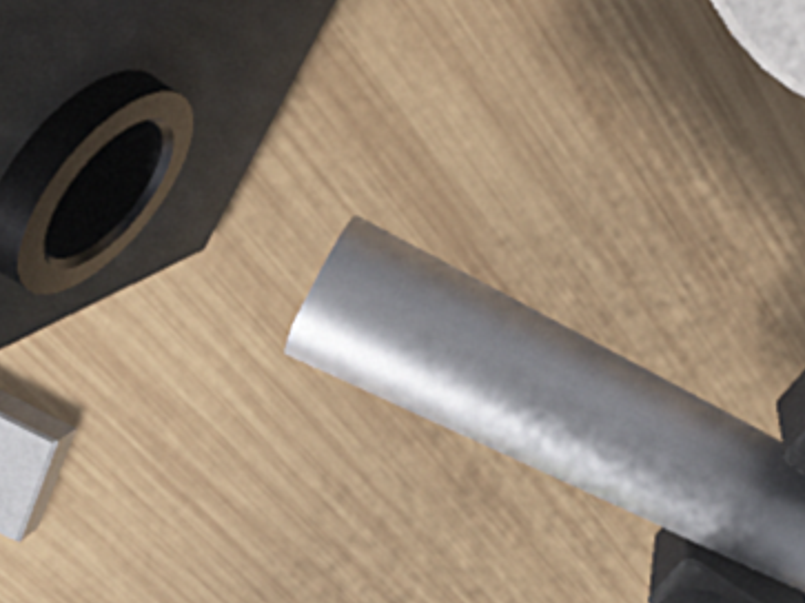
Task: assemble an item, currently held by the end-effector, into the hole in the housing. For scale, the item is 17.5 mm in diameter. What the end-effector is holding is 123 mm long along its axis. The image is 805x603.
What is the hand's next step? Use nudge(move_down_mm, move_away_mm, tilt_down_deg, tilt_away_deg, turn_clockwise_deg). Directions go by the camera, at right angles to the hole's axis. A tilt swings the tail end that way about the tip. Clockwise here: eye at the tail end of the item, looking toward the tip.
nudge(4.4, 2.1, 8, -4, 0)
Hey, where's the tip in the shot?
[321, 284]
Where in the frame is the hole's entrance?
[112, 195]
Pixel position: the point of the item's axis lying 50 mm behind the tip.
[693, 468]
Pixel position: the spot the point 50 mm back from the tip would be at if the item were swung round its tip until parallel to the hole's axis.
[675, 520]
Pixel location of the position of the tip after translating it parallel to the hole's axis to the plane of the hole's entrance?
[131, 157]
